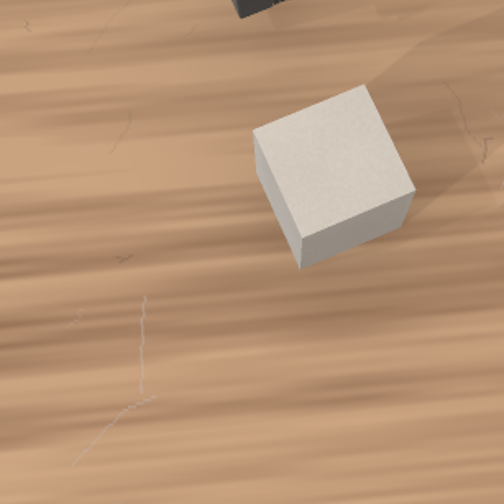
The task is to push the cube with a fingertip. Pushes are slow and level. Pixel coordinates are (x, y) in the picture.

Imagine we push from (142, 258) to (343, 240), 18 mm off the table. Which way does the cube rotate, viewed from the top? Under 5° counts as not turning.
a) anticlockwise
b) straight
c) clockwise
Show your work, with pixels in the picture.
In the picture, it goes mostly right.
The center of mass is at (330, 181). Projected to the push's height, it's at (332, 170).
The push's line passes below the center of mass.
Pushing right, below the center of mass, turns it counterclockwise.
Answer: a
